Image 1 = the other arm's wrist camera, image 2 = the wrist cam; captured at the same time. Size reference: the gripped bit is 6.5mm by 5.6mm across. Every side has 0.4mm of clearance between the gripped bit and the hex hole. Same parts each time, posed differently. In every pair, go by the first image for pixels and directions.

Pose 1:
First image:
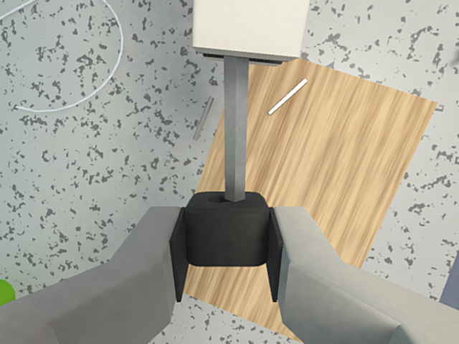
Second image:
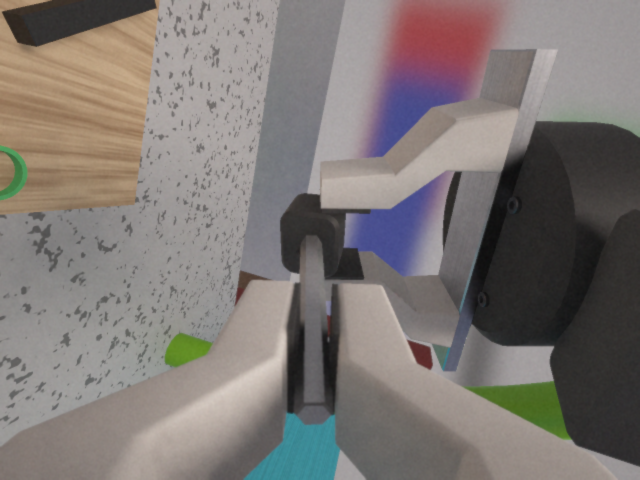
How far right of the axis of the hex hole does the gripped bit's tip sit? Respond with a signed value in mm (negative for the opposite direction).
4.4
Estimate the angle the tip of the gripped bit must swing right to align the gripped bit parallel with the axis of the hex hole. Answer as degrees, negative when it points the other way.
0
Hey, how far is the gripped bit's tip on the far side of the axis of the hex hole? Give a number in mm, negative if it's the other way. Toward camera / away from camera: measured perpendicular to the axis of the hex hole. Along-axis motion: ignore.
-1.1
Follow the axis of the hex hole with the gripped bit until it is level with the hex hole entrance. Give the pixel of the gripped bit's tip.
[234, 199]

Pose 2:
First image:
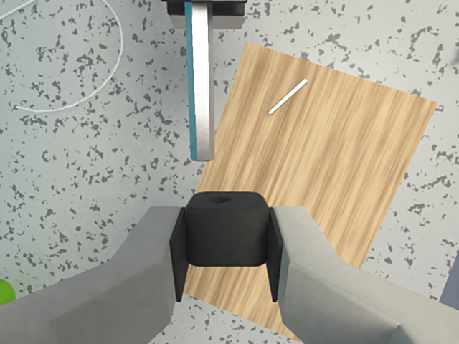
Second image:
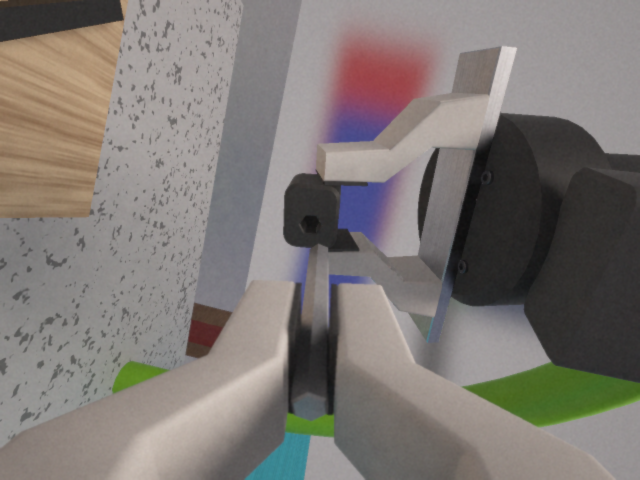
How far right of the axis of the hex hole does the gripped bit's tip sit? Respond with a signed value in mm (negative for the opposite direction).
-4.5
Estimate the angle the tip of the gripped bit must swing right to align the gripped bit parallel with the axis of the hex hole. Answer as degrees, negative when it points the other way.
0
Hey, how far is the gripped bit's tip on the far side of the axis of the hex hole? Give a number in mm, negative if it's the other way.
-3.7
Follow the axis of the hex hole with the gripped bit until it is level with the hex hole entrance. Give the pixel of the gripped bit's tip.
[203, 203]

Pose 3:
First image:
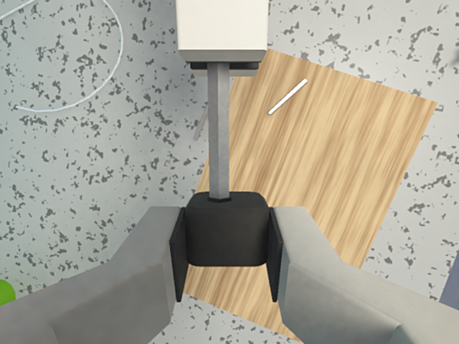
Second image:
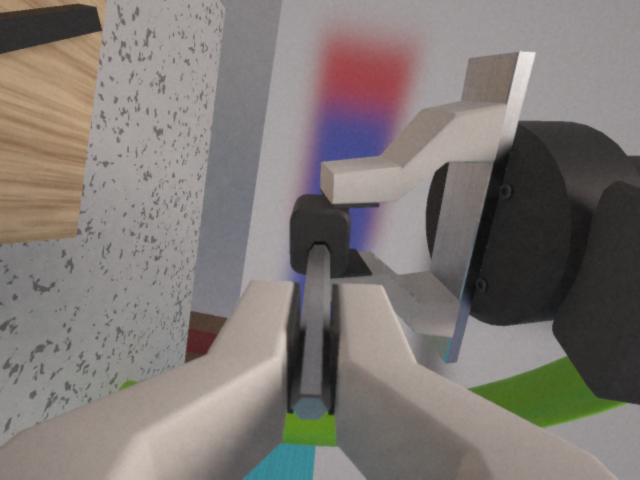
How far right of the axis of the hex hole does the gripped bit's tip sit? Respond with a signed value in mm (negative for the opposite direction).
0.0
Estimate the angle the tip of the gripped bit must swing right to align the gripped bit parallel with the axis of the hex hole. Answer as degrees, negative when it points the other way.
0
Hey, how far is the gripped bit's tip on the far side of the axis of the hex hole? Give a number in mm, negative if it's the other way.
0.0
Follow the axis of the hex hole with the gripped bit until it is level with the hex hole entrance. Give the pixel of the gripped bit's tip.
[219, 198]

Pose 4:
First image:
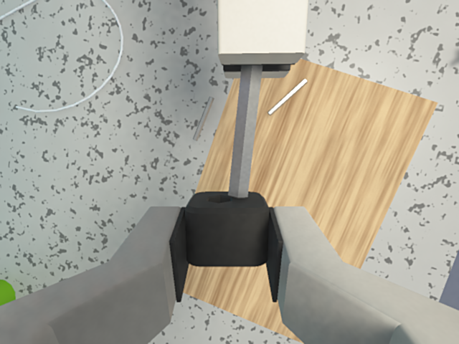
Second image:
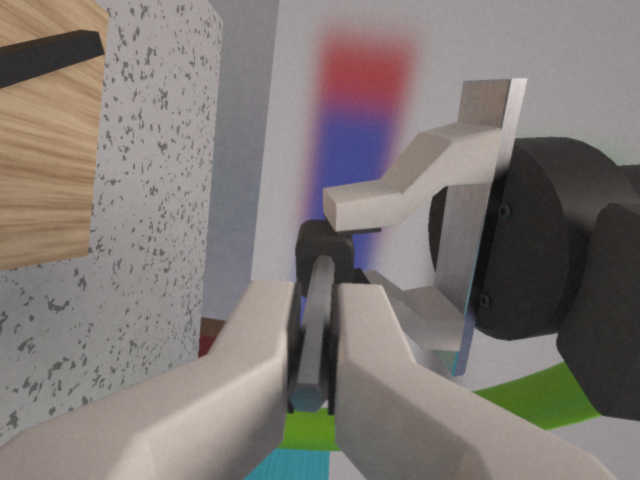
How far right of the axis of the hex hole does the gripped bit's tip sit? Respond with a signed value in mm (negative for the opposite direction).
5.3
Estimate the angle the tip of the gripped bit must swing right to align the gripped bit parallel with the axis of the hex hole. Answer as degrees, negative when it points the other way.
6
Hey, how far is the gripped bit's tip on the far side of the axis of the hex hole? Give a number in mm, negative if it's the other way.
0.1
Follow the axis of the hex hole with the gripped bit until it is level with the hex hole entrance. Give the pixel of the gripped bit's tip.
[237, 198]

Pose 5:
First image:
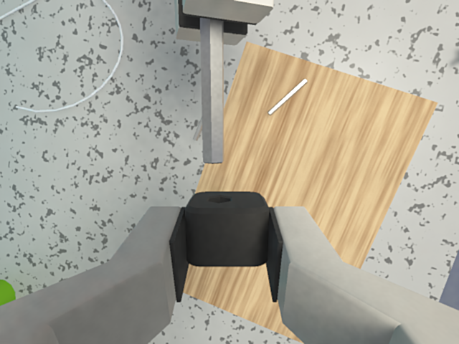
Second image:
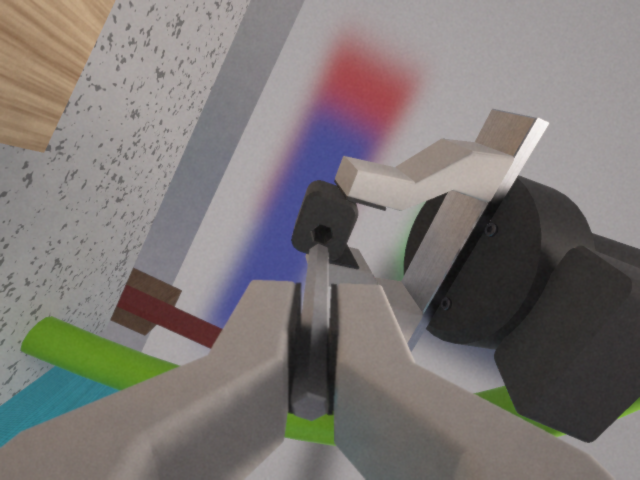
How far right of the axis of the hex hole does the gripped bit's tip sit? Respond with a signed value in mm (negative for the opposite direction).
-1.6
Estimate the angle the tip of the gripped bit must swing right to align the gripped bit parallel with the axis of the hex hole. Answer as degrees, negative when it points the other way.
0
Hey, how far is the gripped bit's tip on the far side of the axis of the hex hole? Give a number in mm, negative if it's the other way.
0.2
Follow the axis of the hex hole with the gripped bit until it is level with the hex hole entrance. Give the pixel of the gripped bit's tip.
[214, 198]
